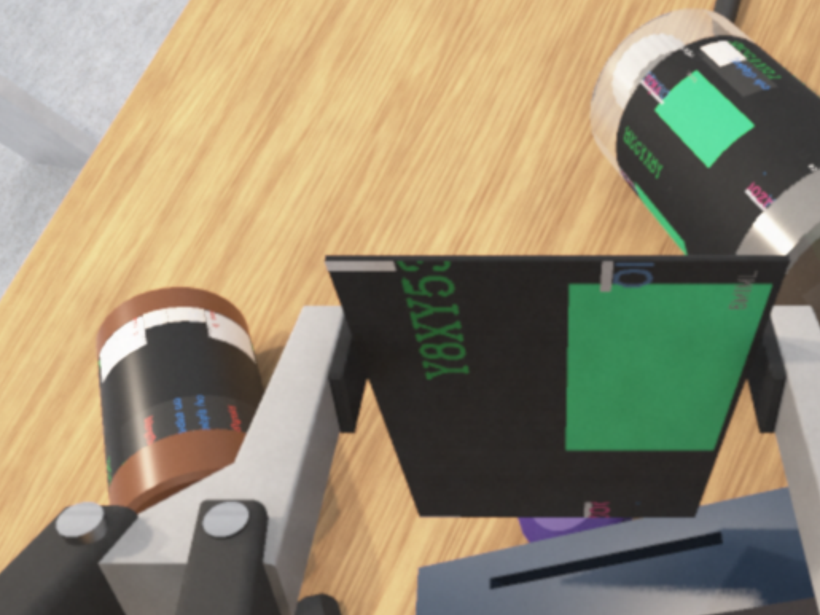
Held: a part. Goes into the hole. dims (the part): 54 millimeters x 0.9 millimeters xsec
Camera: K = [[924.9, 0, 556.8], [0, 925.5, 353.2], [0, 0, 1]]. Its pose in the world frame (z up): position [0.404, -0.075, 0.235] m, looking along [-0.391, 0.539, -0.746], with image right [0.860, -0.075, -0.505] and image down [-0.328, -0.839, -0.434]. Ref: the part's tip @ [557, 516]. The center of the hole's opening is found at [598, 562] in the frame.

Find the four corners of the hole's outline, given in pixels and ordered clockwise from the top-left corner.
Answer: [489, 578], [721, 530], [722, 543], [489, 589]
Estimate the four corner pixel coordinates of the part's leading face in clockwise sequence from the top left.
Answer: [427, 513], [687, 513], [687, 518], [426, 518]
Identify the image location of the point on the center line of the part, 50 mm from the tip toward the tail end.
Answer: [557, 399]
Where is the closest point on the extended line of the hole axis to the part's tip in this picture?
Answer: [548, 533]
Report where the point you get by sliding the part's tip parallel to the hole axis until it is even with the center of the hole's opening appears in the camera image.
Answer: [606, 545]
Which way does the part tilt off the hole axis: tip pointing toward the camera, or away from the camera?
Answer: away
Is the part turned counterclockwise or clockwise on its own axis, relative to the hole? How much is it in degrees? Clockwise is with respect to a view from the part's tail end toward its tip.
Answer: clockwise, 1 degree
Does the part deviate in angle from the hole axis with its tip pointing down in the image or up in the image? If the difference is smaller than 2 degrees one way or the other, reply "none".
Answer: down
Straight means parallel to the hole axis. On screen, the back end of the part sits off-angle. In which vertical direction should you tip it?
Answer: Down
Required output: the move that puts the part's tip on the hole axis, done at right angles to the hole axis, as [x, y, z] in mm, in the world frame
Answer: [-2.3, -3.0, 0.0]
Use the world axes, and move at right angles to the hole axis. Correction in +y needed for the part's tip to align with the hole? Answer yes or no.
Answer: no
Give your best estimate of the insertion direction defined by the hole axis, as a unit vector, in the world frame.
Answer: [0.00, 0.00, -1.00]
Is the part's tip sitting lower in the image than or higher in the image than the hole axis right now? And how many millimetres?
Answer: higher, 3.8 mm
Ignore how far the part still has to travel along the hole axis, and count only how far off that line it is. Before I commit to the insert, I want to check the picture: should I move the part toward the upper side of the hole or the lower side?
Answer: Move it toward the lower side in the picture.
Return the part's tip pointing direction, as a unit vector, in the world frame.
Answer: [-0.50, 0.05, -0.86]
